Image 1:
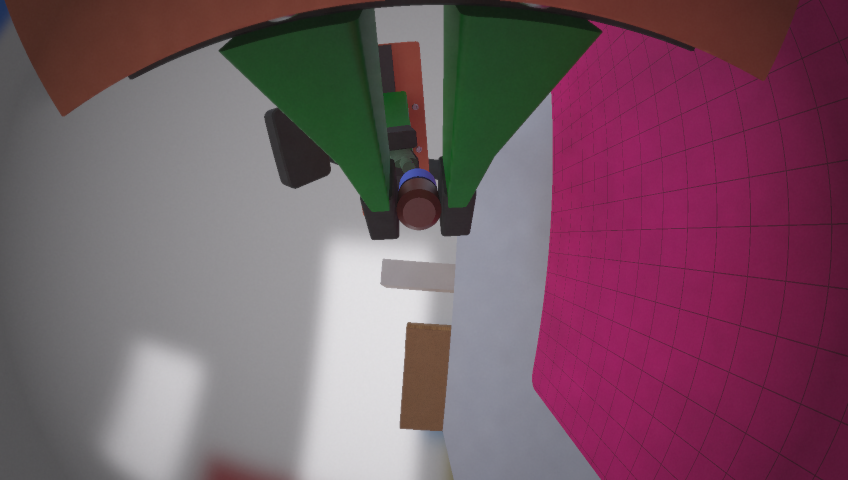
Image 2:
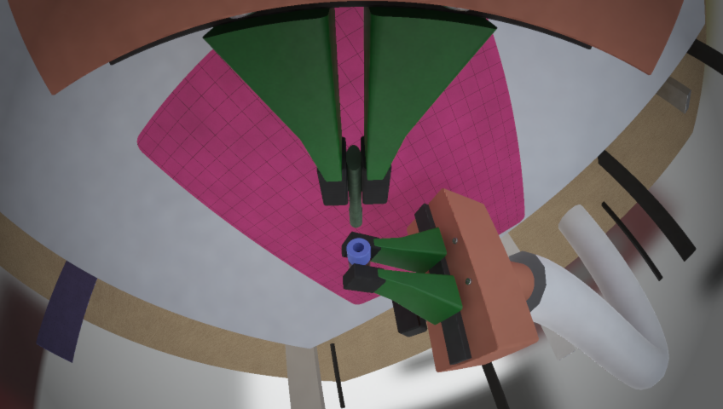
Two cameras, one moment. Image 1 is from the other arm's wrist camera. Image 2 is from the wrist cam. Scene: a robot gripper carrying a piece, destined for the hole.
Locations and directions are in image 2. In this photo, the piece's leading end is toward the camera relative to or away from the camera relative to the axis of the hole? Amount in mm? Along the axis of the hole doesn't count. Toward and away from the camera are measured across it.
3.6 mm toward

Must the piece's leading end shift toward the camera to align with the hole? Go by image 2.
No

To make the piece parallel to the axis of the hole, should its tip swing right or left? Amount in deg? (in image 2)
0.9° right

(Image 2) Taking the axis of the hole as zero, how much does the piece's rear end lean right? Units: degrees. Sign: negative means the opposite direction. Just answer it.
+0.9

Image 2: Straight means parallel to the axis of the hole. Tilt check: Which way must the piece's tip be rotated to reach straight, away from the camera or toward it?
The tip must be rotated 9.4° toward the camera.

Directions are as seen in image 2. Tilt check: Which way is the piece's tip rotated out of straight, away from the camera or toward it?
The tip is rotated 9.4° away from the camera.
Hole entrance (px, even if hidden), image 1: x=417, y=185
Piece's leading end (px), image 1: x=408, y=168
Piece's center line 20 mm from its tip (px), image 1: x=402, y=157
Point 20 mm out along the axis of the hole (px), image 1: x=417, y=170
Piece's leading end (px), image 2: x=356, y=222
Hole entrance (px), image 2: x=358, y=247
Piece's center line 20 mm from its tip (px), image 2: x=355, y=198
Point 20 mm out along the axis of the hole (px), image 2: x=357, y=225
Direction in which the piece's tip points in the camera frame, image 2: [0.00, 0.56, 0.83]
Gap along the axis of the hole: 26.6 mm
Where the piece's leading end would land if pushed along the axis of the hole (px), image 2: x=358, y=252
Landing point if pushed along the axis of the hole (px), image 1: x=408, y=187
